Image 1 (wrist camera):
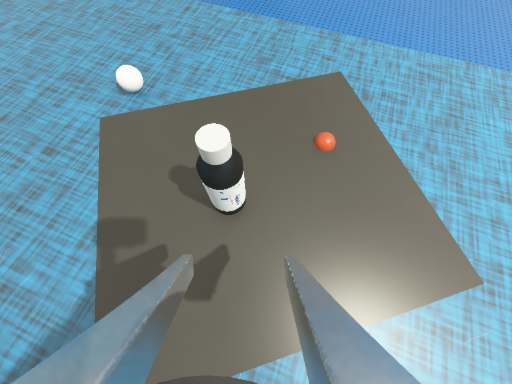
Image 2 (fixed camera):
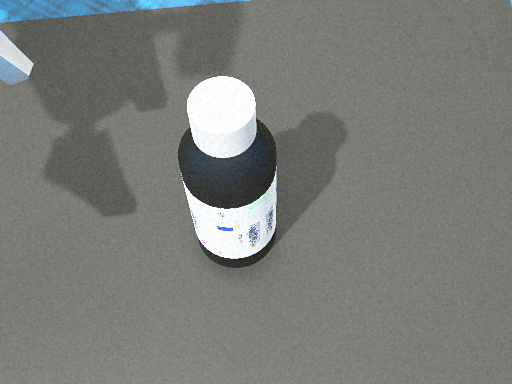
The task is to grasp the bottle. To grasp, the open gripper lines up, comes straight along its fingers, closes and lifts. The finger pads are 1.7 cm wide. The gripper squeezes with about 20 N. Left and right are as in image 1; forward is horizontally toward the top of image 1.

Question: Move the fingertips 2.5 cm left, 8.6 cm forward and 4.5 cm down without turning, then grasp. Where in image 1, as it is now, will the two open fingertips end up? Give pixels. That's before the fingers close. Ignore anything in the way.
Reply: [190, 183] and [250, 183]

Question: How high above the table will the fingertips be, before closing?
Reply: 6.7 cm

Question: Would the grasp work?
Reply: Yes.
